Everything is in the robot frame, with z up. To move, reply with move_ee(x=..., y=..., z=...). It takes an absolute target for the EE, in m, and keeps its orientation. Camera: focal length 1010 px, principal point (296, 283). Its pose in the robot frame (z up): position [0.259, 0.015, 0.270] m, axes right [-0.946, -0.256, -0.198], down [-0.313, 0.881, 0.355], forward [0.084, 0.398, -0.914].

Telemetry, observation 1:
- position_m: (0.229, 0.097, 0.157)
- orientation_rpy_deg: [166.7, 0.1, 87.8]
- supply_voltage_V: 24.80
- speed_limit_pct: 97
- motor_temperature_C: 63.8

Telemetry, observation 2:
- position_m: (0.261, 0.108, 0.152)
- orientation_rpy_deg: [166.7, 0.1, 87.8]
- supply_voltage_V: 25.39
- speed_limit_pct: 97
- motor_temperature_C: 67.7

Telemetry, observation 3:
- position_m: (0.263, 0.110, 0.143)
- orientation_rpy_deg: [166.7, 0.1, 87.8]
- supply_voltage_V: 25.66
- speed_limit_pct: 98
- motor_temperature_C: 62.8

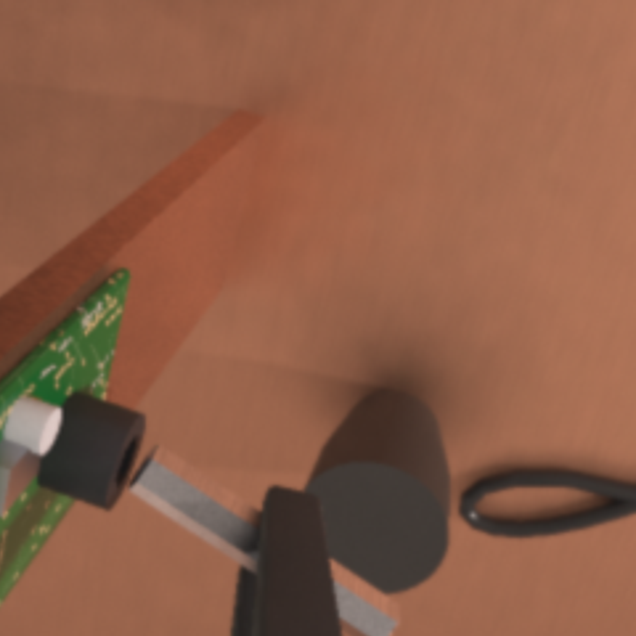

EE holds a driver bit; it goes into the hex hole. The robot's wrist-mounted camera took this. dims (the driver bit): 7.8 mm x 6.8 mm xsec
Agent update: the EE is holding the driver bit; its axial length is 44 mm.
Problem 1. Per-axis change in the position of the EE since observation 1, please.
(0.034, 0.013, -0.014)
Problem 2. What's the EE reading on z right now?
0.143 m
